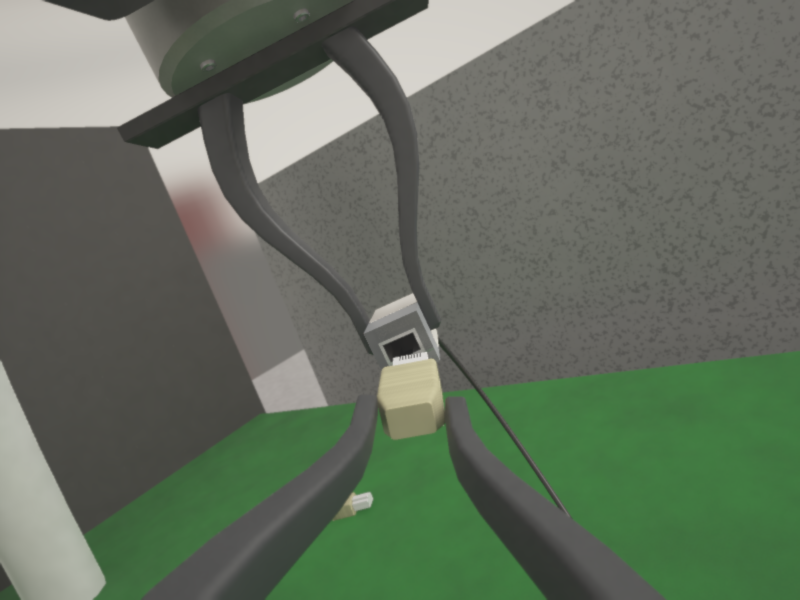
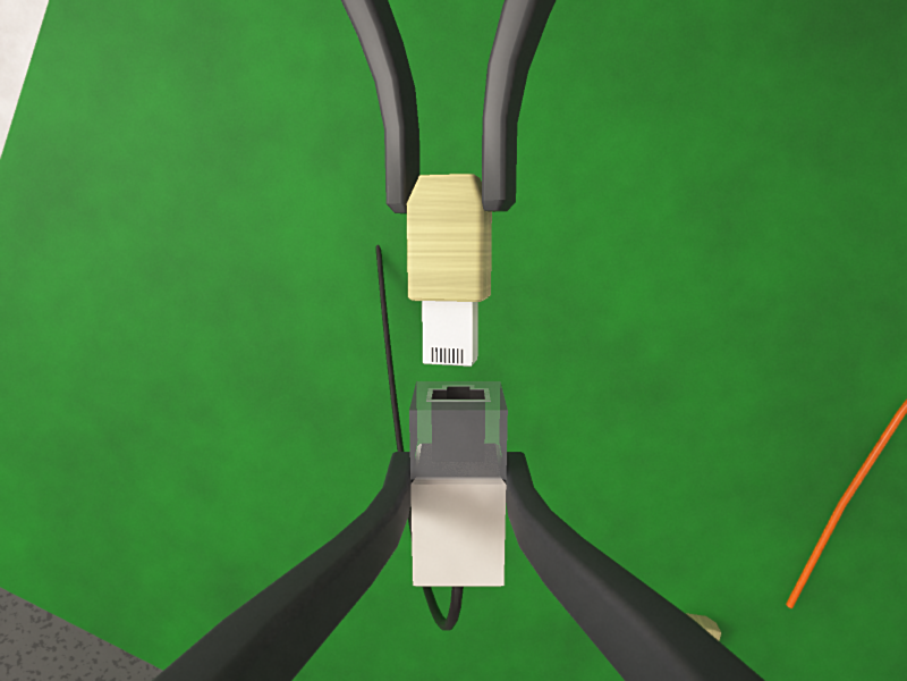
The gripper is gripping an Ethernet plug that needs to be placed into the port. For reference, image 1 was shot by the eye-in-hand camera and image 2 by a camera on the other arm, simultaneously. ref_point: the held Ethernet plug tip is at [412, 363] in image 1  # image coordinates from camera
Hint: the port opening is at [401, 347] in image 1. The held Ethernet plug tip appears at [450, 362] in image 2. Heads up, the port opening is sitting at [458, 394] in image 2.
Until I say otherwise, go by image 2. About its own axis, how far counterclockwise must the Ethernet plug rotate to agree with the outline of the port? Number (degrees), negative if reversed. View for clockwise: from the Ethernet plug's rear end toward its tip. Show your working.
Across its tip, its midline runs from [427, 360] to [474, 363]
Matched to the port, that would run from [426, 362] to [475, 362]
So it's rolled about 13° clockwise
Answer: 13

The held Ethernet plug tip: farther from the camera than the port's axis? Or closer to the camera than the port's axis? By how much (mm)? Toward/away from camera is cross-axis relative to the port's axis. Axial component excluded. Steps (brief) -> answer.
Image 2: tip at [450, 362], port at [458, 394]
Image 1: tip at [412, 363], port at [401, 347]
Let g be the gap along the axis, d the offset away from image 2's camera, and s the offset to the right in image 2
s ≈ -1.8 mm
In image 2 it looks 7.6 mm out along the axis: 0.94 g + 0.33 d = 7.6
In image 1 it looks 4.9 mm out along the axis: 0.28 g + 0.79 d + 0.55 s = 4.9
Solving: g = 6.2 mm, d = 5.2 mm
Answer: Farther, 5.2 mm

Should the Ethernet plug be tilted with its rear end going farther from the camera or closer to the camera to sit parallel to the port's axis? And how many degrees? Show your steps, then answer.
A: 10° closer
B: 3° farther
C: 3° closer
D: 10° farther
If it were straight, the Ethernet plug would be seen about 74° from end-on
It's seen about 77° from end-on
Its rear end leans 77 - 74 = 3° farther from the camera, so its tip points closer to the camera
Answer: C

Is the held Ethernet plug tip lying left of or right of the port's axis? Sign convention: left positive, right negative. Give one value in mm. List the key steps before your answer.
Tip at [450, 362], port at [458, 394]
Gap along the axis ≈ 6.3 mm
Pushed straight in, it lands at [450, 387]
Its miss has a component of 7.6 px left
Scale that way ≈ 4.27 px/mm
Offset = 7.6 / 4.27 = 1.8 mm
Answer: 1.8
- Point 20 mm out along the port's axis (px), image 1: [398, 364]
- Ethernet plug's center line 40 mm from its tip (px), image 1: [411, 417]
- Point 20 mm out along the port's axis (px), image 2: [458, 308]
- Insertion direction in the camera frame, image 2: [0.00, 0.97, 0.23]
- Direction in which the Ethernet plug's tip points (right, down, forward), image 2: [0.00, 0.98, 0.18]
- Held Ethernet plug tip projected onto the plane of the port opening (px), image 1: [412, 358]

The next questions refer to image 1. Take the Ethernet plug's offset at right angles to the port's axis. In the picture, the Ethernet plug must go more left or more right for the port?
More left

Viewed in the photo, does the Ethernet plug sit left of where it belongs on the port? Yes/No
No

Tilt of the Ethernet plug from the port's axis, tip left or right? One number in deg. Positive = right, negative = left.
-1

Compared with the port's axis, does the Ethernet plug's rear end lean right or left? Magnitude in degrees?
Right, 1°
